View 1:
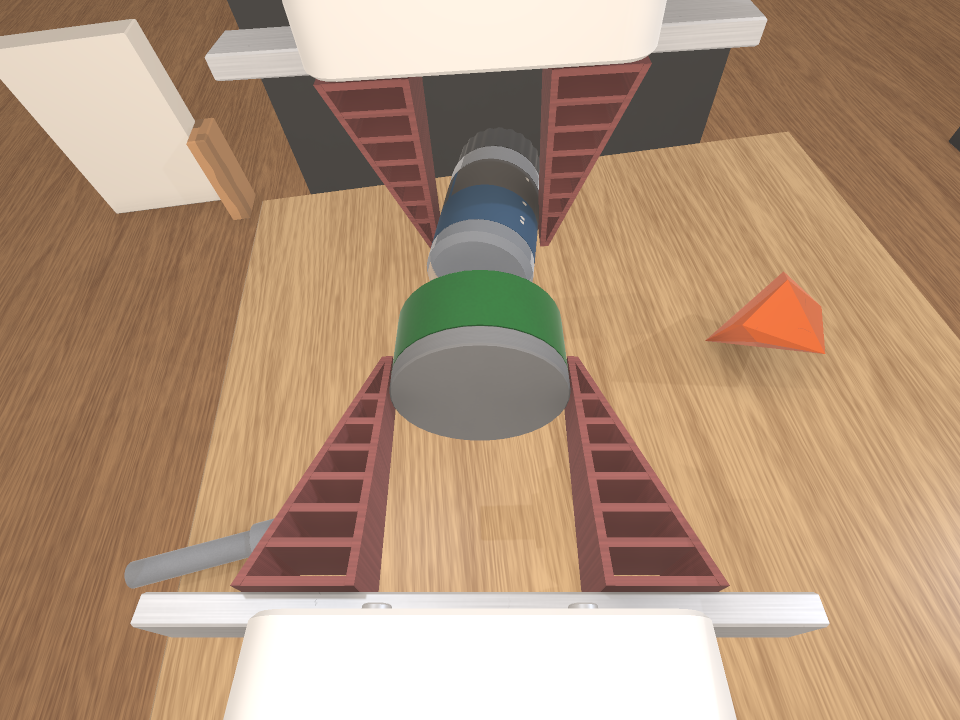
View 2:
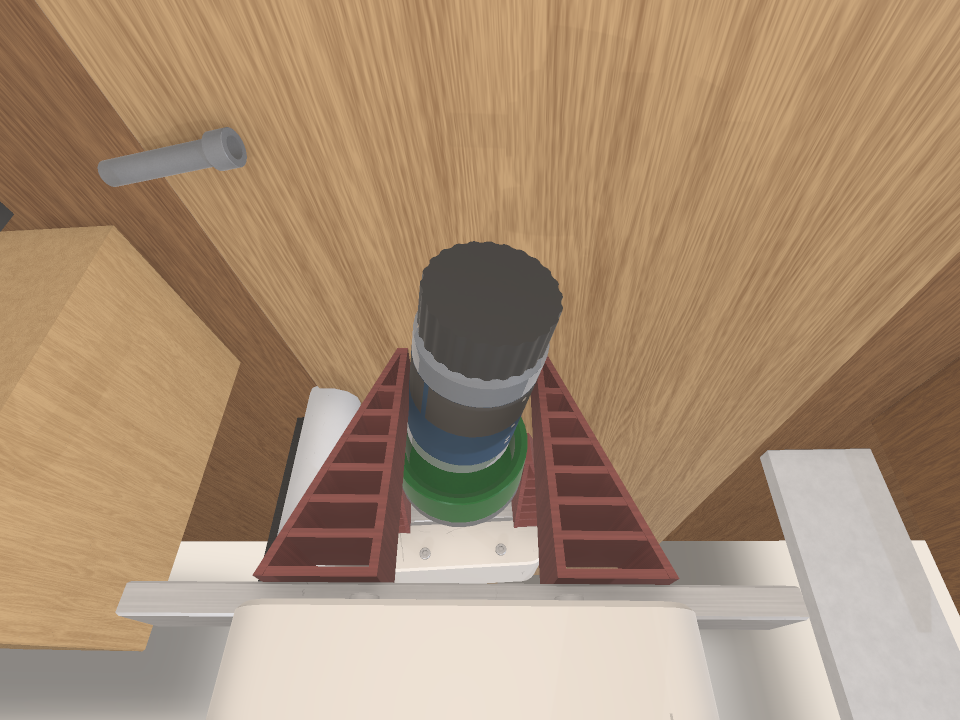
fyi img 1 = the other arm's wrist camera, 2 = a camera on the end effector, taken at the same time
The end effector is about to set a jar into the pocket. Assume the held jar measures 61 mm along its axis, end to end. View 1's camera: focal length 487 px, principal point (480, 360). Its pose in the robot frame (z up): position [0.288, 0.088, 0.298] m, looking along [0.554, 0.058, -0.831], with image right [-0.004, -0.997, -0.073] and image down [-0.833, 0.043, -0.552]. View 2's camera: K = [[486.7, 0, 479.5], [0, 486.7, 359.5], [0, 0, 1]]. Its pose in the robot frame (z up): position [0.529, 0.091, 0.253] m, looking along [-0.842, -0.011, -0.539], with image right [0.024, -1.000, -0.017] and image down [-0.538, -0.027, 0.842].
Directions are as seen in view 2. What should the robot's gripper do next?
Swing the jar's back end 7° left, pivoting on its leading end. Shift the jar 4.0 mm away from the camera. Then push it straight in.
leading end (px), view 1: (478, 279)
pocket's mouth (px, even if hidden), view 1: (479, 328)
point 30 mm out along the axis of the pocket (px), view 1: (479, 258)
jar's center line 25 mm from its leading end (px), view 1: (488, 227)
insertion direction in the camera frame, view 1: [0.00, 0.80, -0.59]
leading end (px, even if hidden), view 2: (458, 426)
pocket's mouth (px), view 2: (460, 438)
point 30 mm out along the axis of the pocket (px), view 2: (459, 392)
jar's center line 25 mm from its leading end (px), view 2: (469, 382)
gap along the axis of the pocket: 16.0 mm
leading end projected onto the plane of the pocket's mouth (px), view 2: (459, 448)
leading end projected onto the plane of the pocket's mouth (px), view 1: (478, 319)
